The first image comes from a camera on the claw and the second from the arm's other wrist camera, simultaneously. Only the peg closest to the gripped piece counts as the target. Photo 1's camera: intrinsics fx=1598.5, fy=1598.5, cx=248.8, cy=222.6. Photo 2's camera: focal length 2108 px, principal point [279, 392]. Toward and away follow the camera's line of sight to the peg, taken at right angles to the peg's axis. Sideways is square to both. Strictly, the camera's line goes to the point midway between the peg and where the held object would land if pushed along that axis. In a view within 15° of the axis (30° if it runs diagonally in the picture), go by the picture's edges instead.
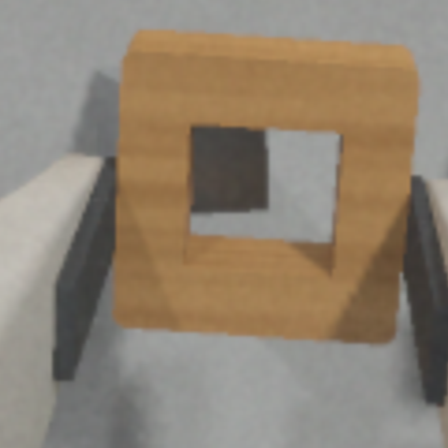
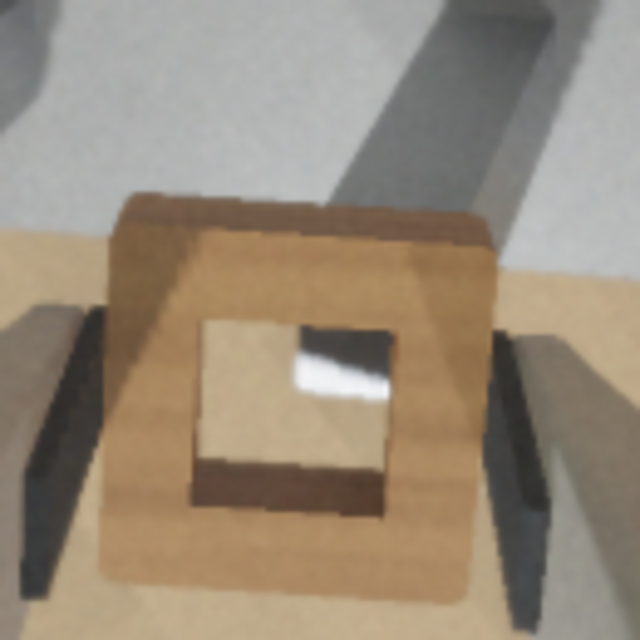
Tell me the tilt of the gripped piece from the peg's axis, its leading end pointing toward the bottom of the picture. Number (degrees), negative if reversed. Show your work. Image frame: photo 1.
Leading end at [264, 171]
10 mm back along its center line: [261, 208]
If it were straight, that would be at [290, 186]
The difference has a component of 22.0 px toward the bottom of the picture
At about 12.67 px/mm, that's 22.0 / 12.67 = 1.7 mm
Its rear end leans asin(1.7 / 10) = 10° that way, so its leading end points toward the top of the picture
Answer: -10
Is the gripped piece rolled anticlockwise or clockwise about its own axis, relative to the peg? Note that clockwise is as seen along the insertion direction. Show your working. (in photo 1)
Across its leading end, its midline runs from [127, 162] to [401, 179]
Matched to the peg, that would run from [127, 170] to [402, 171]
So it's rolled about 4° clockwise
Answer: Clockwise
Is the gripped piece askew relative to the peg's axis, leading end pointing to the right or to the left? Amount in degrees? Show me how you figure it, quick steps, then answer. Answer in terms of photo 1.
Leading end at [264, 171]
10 mm back along its center line: [261, 208]
If it were straight, that would be at [290, 186]
The difference has a component of 27.7 px to the left
At about 12.51 px/mm, that's 27.7 / 12.51 = 2.2 mm
Its rear end leans asin(2.2 / 10) = 13° that way, so its leading end points to the right
Answer: Right, 13°
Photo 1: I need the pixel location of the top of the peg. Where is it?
[211, 157]
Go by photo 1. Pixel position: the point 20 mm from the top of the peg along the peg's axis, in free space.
[256, 185]
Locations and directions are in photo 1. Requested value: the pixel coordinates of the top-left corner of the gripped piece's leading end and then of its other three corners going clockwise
[132, 27], [414, 45], [389, 307], [123, 289]
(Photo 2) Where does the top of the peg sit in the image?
[370, 329]
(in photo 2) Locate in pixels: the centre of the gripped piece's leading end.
[296, 376]
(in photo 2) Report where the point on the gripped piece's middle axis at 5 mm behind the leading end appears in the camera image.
[294, 401]
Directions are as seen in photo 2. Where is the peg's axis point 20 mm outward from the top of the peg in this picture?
[297, 478]
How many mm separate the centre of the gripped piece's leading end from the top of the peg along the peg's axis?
8.2 mm
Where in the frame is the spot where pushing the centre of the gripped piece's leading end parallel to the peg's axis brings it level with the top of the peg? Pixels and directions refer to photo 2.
[326, 320]
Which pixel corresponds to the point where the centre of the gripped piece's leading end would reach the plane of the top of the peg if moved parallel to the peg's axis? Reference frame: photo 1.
[245, 160]
